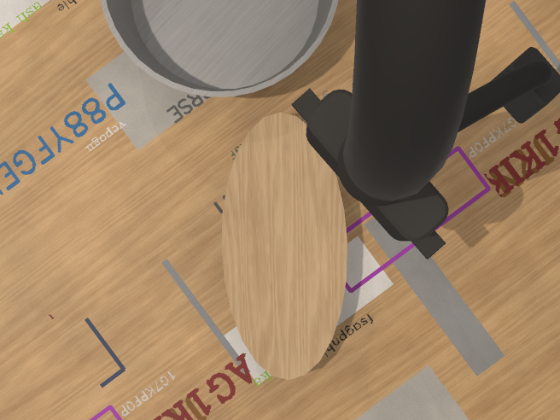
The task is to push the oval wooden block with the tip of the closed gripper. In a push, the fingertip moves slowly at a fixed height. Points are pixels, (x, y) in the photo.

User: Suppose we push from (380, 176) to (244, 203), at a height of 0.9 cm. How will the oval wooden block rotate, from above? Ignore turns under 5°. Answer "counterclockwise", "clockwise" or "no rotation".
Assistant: counterclockwise
